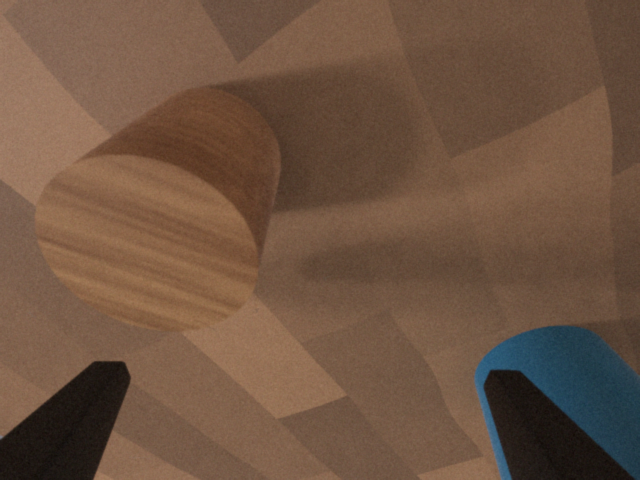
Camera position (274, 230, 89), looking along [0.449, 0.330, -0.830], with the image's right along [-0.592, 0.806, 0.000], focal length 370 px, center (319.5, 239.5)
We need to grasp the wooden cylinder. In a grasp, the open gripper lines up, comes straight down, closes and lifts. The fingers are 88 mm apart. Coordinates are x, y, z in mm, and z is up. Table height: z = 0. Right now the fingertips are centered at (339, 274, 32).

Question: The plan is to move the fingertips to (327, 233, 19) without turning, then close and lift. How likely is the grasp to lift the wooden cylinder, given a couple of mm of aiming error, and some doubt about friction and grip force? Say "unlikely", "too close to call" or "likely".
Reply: likely
